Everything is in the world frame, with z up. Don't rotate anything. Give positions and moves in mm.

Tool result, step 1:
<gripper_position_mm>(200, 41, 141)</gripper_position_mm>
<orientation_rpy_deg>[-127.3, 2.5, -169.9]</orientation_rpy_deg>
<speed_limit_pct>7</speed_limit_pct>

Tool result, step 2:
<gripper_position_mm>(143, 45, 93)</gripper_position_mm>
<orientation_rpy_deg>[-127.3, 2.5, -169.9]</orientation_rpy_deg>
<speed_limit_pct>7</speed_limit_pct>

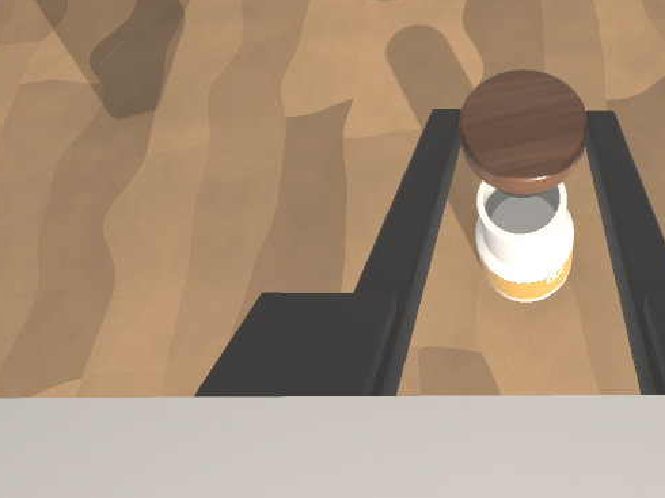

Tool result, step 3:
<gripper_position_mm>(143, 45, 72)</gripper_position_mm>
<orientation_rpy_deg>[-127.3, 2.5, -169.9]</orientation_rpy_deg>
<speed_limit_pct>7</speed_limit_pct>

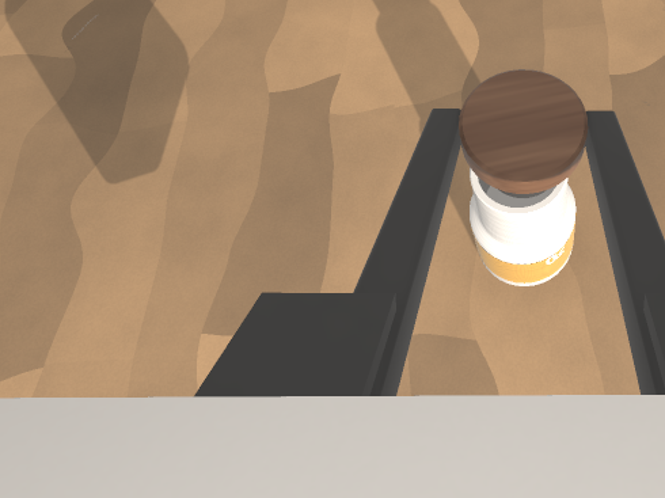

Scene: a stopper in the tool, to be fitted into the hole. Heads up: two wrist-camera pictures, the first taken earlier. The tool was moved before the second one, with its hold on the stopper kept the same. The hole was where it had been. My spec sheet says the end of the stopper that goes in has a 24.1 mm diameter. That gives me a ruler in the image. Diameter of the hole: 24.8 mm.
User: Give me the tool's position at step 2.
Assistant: (143, 45, 93)
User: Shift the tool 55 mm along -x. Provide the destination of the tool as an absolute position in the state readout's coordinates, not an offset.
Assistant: (88, 45, 72)
